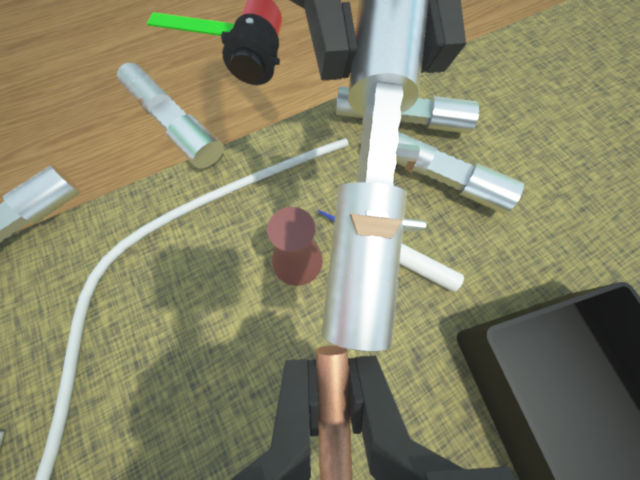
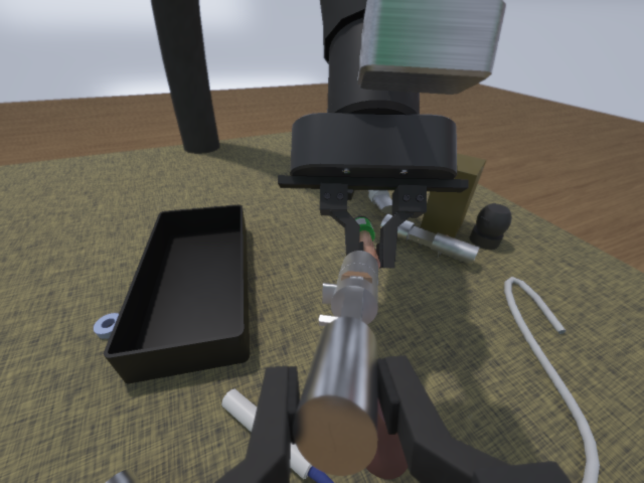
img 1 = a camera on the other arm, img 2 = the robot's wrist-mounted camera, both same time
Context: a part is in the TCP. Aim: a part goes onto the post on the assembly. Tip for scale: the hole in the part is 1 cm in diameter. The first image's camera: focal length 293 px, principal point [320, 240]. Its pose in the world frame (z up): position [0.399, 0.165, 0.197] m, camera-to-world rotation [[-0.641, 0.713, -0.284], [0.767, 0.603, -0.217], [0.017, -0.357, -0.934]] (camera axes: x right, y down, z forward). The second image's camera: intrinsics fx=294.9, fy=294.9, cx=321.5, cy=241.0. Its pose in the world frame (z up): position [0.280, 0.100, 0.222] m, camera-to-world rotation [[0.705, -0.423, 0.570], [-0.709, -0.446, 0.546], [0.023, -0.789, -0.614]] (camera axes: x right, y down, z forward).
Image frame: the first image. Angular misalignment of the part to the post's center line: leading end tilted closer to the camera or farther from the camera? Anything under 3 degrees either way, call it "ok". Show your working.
If it were straight, the part would be seen about 75° from end-on
It's seen about 74° from end-on
Its tail end leans 75 - 74 = 1° closer to the camera, so its leading end points farther from the camera
So: ok

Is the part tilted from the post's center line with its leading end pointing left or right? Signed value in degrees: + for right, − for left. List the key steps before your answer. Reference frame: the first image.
Leading end at [355, 339]
50 mm back along its center line: [373, 176]
If it were straight, that would be at [349, 176]
The difference has a component of 23.9 px right
At about 3.24 px/mm, that's 23.9 / 3.24 = 7.4 mm
Its tail end leans asin(7.4 / 50) = 9° that way, so its leading end points left
So: -9
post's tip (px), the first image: [331, 350]
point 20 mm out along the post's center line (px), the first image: [329, 283]
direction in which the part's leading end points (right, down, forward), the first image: [-0.11, 0.99, -0.03]
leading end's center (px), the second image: [360, 267]
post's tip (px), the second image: [372, 265]
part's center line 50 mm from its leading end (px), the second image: [353, 312]
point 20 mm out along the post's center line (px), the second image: [376, 281]
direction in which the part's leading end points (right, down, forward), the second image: [0.18, -0.31, 0.93]
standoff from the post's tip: 2.8 mm
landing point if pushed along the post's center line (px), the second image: [359, 265]
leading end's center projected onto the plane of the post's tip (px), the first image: [356, 348]
